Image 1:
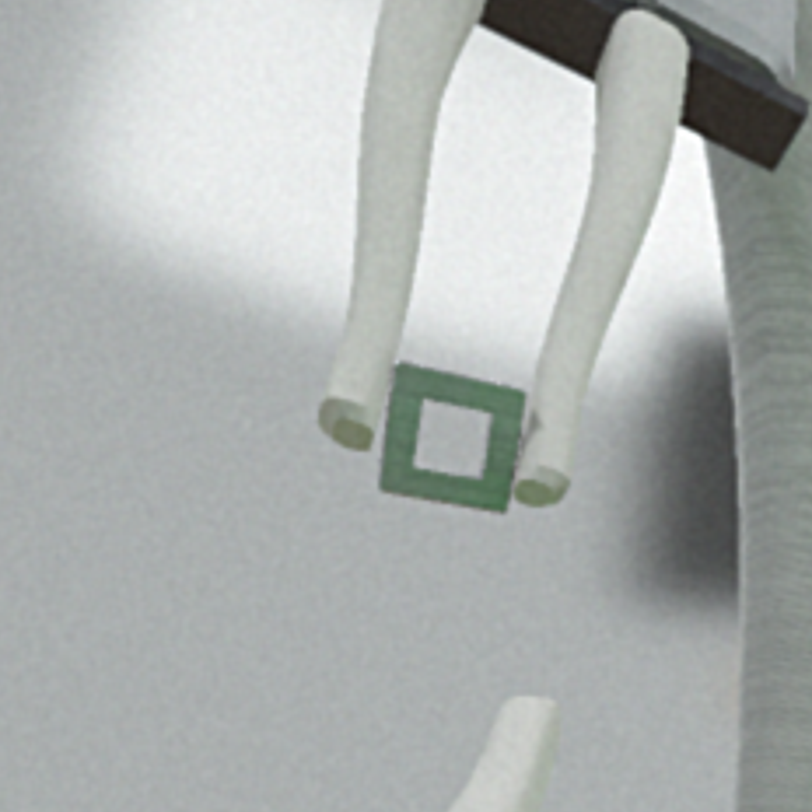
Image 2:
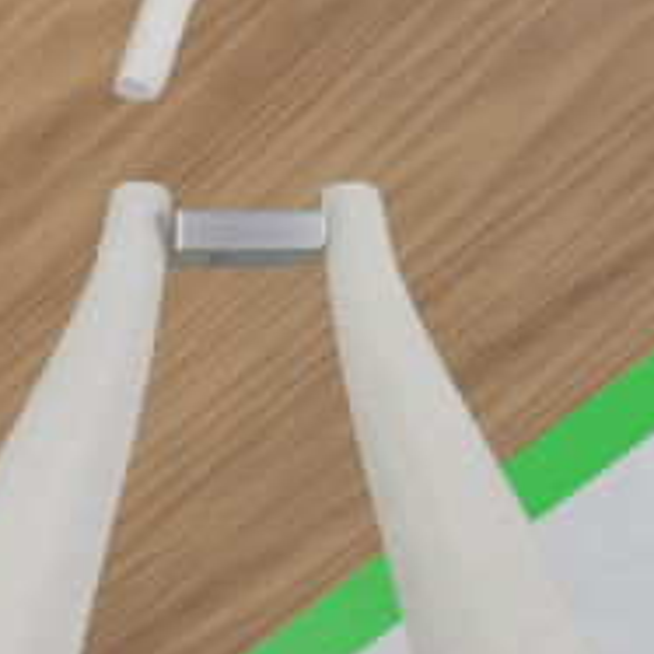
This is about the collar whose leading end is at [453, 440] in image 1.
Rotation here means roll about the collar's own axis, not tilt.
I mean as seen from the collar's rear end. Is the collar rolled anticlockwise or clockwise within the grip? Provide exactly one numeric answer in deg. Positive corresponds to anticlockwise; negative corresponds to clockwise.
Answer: -7
